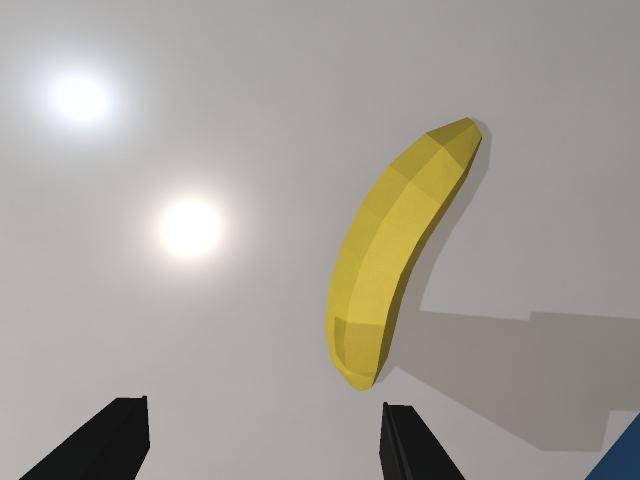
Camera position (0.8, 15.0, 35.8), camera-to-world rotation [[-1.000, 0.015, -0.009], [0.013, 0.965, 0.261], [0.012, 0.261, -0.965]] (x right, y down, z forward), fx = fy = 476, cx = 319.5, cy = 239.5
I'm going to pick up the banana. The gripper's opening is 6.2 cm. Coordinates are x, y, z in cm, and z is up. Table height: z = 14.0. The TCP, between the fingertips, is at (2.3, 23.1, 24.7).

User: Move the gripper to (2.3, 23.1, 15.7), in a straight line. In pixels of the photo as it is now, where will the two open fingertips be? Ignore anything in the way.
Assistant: (216, 294) and (353, 299)

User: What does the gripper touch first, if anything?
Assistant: The banana

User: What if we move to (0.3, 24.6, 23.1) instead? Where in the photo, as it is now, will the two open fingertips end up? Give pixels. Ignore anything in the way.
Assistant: (234, 427) and (434, 432)

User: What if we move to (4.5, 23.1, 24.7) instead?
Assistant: (64, 423) and (297, 429)

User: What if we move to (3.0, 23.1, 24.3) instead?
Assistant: (125, 411) and (350, 417)
